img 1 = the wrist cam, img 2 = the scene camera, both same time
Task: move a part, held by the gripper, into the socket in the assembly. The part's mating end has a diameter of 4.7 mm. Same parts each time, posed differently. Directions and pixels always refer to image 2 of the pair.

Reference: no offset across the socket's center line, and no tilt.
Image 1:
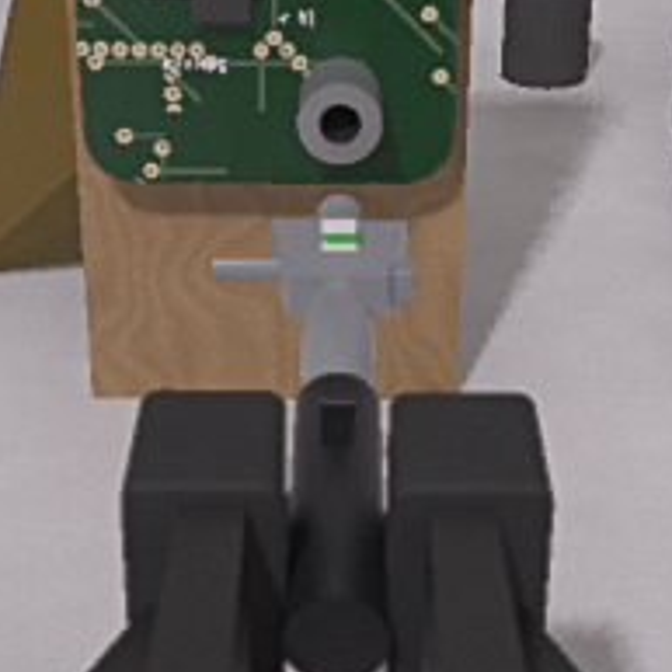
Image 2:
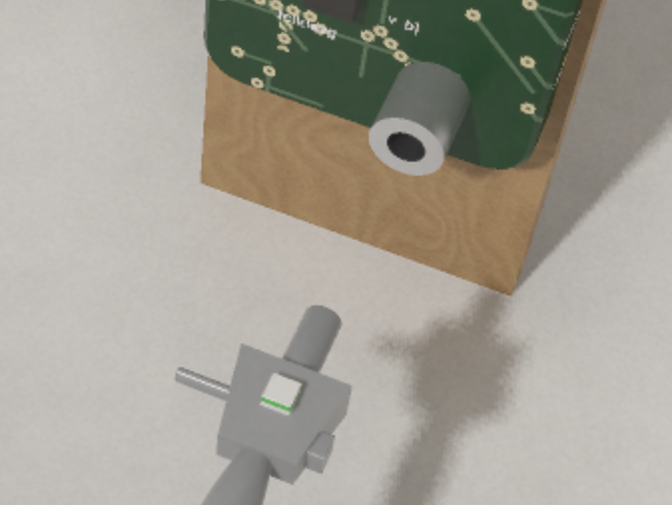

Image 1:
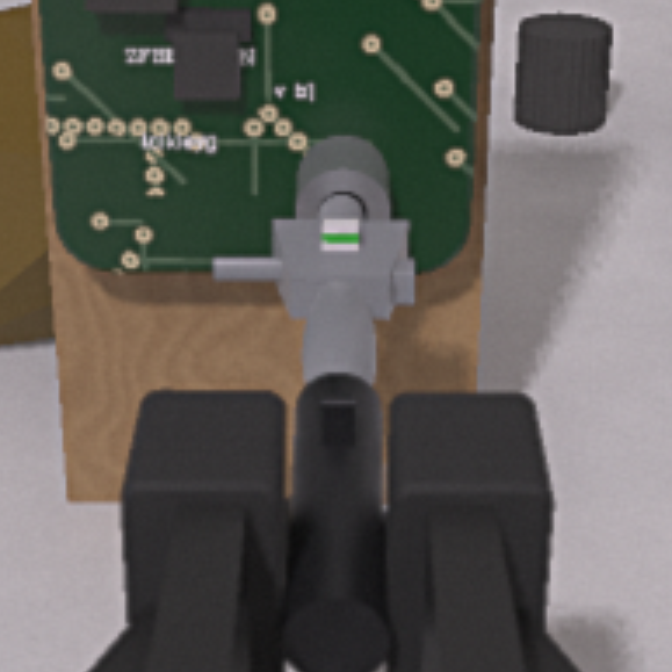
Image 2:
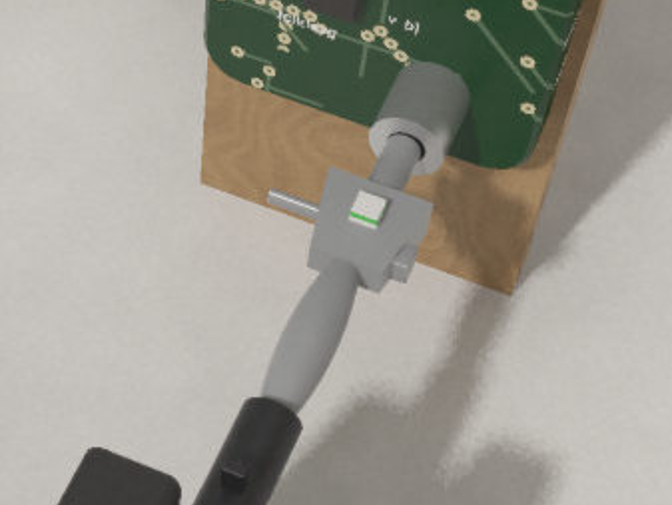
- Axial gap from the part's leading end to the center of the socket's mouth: 0.2 mm

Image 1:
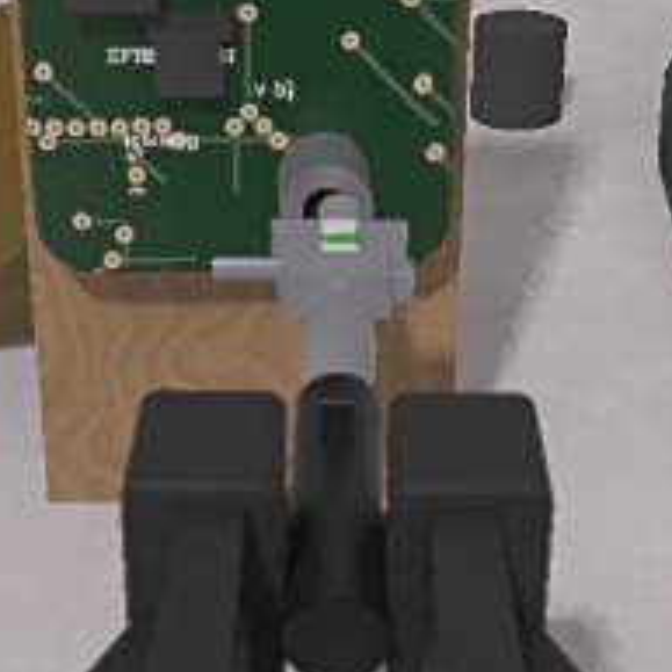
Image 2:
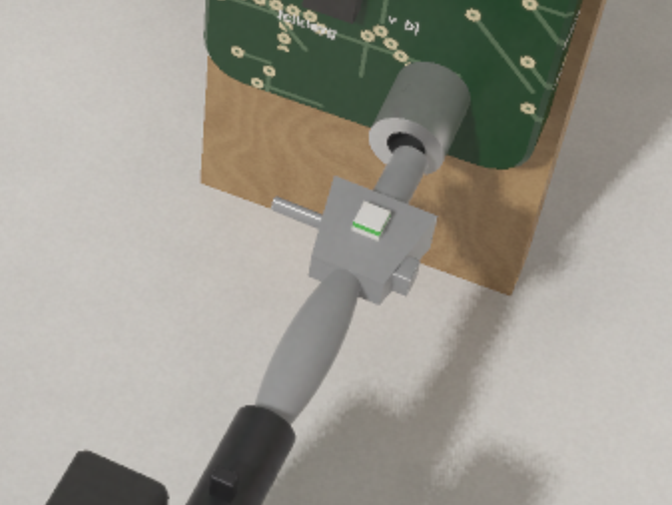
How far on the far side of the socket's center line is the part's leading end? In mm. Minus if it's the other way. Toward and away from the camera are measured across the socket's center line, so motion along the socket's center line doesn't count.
-0.4
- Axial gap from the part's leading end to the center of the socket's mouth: 1.7 mm
